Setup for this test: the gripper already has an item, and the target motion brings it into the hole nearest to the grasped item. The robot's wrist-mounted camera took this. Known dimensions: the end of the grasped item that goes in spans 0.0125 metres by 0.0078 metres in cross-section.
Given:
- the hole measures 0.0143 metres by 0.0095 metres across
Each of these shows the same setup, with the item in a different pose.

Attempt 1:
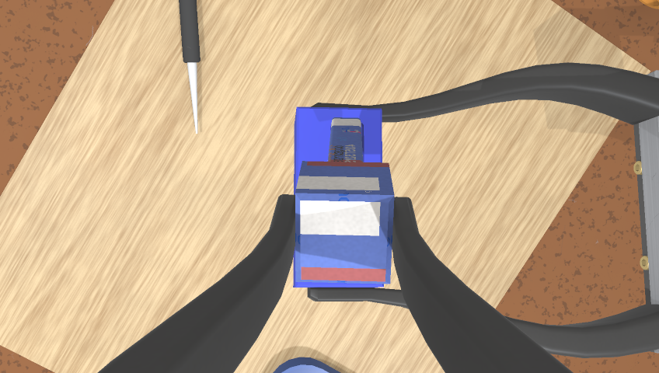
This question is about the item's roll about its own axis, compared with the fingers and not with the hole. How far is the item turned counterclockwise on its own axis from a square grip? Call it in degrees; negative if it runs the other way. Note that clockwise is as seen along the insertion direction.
0
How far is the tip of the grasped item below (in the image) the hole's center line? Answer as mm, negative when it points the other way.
0.8
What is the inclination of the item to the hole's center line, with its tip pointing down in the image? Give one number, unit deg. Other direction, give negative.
-28
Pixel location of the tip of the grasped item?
(345, 140)
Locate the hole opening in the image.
(347, 144)

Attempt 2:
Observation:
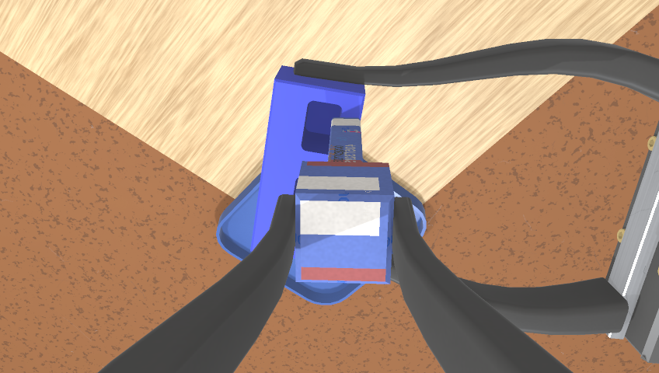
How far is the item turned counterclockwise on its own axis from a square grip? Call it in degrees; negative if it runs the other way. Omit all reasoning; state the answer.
0
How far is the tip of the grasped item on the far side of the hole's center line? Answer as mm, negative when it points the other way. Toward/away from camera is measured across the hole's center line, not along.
2.4
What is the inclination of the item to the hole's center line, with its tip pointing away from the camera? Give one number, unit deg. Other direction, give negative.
0
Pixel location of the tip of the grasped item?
(345, 140)
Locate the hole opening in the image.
(321, 128)

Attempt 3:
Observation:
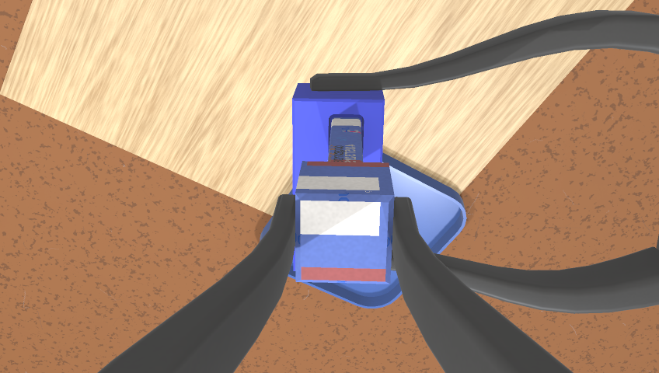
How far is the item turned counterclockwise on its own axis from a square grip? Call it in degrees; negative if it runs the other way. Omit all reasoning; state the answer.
0
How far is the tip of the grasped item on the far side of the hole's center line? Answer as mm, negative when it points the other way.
0.0
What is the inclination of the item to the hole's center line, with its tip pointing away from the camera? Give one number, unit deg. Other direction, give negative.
0
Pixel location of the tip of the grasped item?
(345, 140)
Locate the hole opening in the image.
(345, 139)

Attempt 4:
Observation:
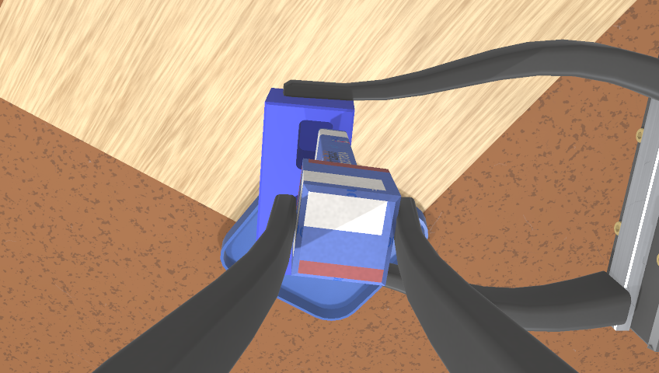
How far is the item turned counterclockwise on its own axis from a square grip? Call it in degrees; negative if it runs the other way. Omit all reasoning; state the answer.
-7
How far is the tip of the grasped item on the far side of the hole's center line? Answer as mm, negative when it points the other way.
0.4
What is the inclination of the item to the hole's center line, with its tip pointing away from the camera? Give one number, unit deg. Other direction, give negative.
2
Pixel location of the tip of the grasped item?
(329, 151)
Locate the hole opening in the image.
(314, 146)

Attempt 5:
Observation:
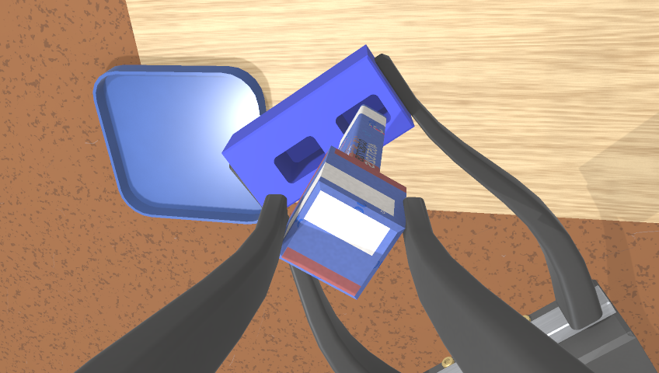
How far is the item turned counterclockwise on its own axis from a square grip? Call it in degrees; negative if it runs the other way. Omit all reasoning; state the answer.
-28
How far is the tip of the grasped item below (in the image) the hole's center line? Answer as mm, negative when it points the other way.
-0.2
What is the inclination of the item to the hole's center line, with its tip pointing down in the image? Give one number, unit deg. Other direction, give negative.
-3
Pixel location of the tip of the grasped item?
(363, 129)
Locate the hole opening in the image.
(363, 119)

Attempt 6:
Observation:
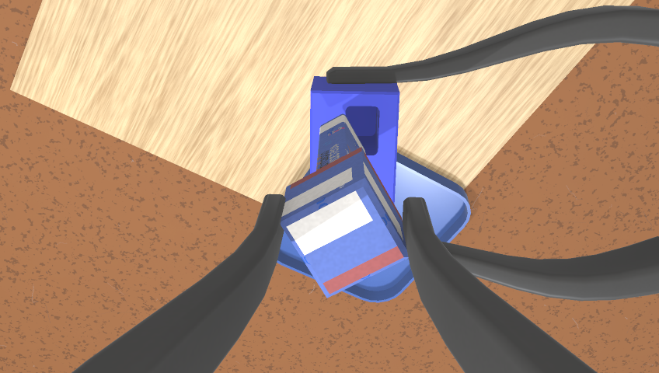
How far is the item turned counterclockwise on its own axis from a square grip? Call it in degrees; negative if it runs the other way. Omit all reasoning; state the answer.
30
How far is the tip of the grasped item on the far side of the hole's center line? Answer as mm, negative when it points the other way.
0.3
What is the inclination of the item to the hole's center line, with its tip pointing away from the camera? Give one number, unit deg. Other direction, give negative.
0
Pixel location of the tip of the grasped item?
(342, 139)
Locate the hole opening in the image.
(361, 131)

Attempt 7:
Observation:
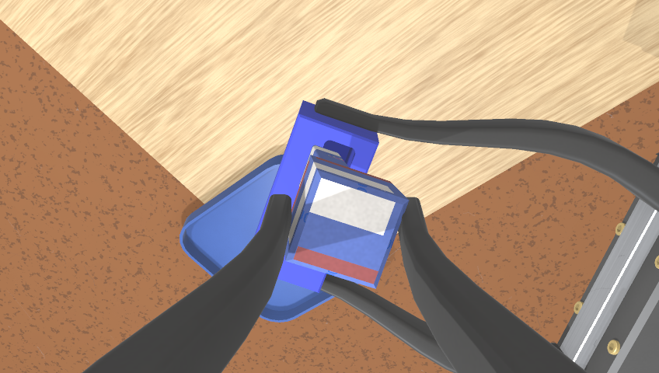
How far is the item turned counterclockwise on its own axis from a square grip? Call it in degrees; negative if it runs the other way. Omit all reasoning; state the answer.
-18
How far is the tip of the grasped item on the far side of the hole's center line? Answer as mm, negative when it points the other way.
-2.2
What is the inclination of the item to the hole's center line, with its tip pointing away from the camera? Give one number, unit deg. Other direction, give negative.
7
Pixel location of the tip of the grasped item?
(318, 170)
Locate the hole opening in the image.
(333, 166)

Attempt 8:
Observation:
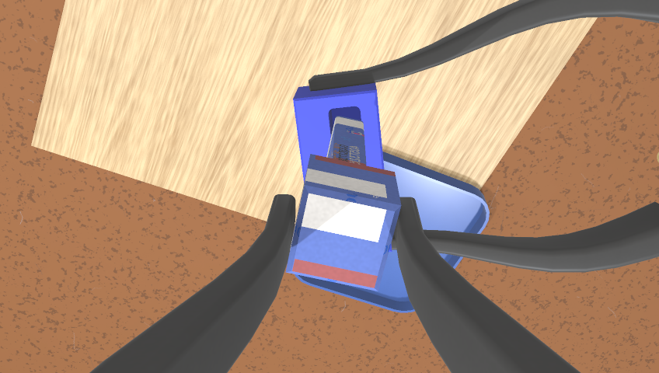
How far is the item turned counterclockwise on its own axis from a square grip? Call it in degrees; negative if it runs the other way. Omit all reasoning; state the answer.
-11
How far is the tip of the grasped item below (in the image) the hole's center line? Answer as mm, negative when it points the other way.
-1.6
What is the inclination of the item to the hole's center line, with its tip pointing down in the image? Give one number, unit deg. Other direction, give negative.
-2
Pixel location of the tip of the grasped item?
(344, 140)
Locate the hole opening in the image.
(346, 130)
